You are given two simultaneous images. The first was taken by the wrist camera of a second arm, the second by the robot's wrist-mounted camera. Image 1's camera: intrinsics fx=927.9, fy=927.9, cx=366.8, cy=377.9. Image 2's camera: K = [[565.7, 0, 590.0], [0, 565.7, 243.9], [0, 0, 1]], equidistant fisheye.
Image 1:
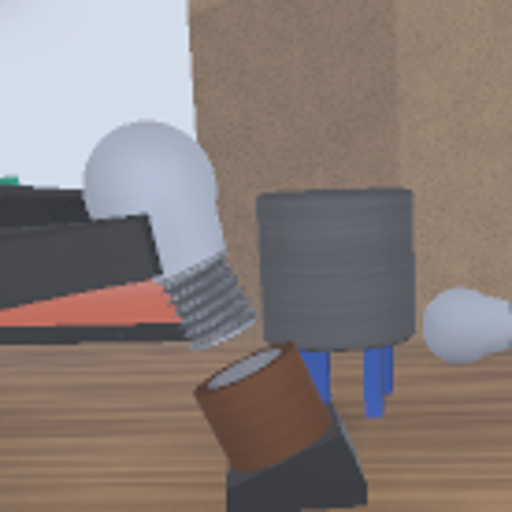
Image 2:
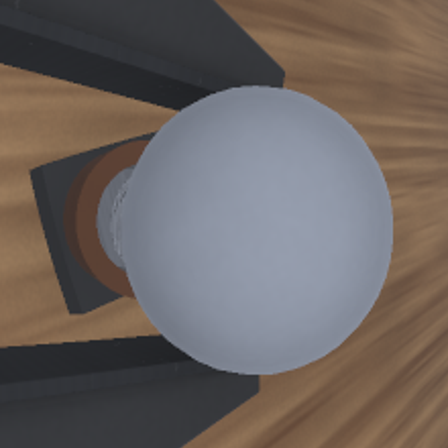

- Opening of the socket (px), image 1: [244, 368]
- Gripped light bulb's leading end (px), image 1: [226, 334]
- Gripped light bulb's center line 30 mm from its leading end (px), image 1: [147, 181]
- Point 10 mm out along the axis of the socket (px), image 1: [219, 319]
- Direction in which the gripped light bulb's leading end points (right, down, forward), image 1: [0.42, 0.87, 0.25]
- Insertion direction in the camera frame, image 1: [0.42, 0.87, 0.25]
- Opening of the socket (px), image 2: [147, 219]
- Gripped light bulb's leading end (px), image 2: [160, 221]
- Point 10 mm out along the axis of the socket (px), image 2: [168, 221]
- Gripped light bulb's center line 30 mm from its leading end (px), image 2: [264, 231]
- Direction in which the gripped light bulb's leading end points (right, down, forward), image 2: [-0.86, -0.06, 0.50]
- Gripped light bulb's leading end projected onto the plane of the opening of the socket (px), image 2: [146, 219]
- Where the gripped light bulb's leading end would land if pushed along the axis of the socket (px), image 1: [243, 368]
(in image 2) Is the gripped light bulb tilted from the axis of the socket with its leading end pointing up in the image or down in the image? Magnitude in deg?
0 degrees
